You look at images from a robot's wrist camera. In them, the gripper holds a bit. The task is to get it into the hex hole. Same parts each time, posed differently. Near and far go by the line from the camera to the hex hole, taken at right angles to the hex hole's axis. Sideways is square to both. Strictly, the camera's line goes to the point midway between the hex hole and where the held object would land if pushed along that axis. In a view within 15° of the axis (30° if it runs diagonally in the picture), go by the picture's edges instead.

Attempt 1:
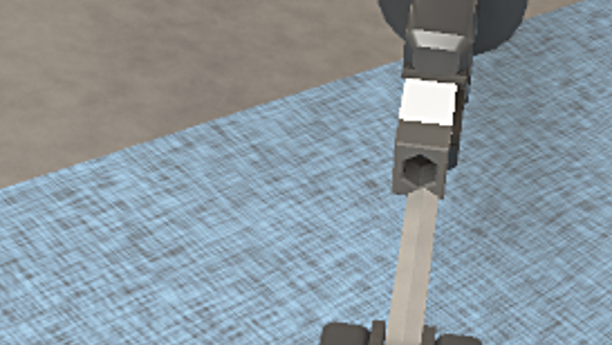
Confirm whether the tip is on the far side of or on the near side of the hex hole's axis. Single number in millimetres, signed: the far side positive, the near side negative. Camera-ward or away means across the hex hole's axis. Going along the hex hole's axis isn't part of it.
0.3
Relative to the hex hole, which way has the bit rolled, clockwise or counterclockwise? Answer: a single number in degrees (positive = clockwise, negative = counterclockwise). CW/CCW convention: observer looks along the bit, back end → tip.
-1
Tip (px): (422, 201)

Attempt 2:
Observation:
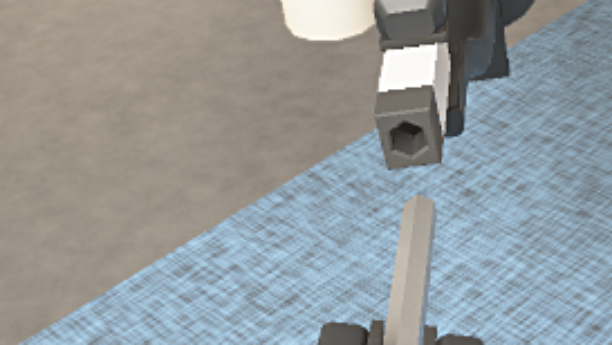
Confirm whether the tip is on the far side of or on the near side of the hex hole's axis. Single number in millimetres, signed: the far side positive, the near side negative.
10.5
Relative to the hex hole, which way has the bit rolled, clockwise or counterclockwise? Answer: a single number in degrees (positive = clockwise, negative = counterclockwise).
0
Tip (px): (420, 208)

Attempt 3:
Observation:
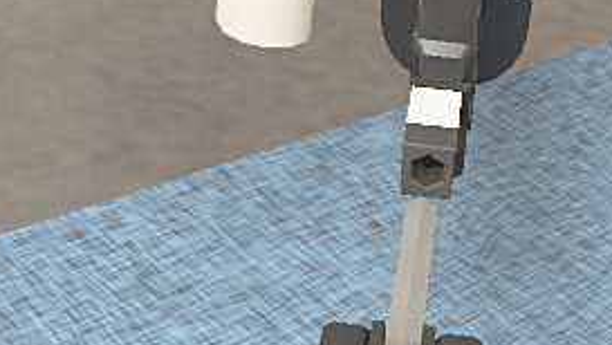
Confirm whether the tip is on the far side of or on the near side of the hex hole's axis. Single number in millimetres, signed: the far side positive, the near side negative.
0.0
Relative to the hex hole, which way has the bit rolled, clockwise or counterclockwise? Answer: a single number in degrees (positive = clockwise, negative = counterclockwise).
0
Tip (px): (421, 212)

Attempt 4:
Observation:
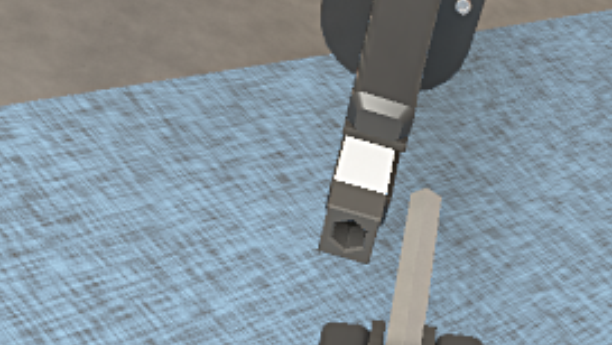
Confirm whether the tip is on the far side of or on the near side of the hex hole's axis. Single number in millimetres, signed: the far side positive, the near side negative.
-12.1
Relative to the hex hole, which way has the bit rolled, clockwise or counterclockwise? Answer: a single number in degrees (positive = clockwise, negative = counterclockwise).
-10
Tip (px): (425, 201)

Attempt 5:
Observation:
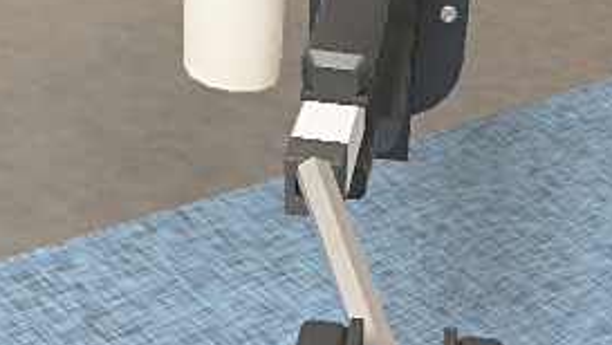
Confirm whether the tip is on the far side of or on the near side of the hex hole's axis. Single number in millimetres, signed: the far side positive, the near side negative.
-4.6
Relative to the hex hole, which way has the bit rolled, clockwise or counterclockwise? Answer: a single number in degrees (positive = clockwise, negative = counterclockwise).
0
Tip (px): (312, 169)
